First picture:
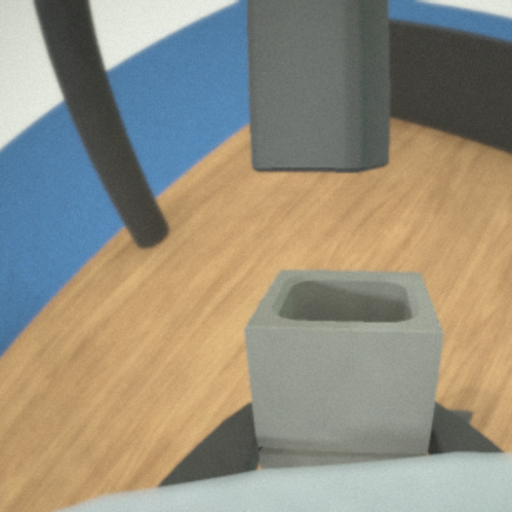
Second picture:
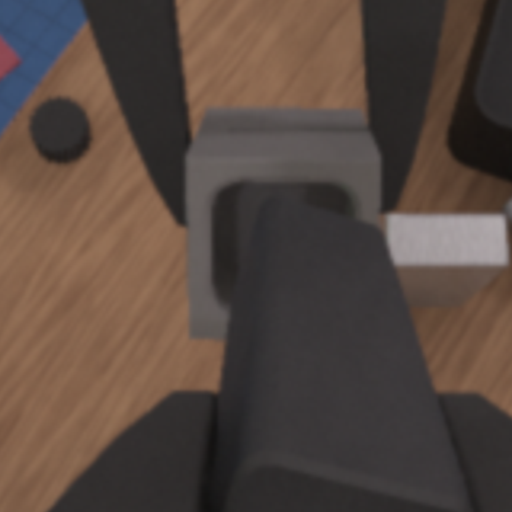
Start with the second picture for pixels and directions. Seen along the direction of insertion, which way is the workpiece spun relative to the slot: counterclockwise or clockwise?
It's spun clockwise.
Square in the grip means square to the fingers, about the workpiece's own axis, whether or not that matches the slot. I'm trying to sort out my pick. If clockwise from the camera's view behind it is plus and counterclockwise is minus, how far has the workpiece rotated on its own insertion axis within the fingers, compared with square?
17°
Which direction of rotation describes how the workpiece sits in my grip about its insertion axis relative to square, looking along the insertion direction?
Clockwise
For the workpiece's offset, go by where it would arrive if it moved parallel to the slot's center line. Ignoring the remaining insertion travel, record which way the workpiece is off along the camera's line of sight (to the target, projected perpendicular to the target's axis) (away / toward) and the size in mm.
Toward, 6.2 mm
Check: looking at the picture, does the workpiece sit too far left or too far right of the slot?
Too far right
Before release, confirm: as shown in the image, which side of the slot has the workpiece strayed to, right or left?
Right
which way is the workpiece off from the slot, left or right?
right
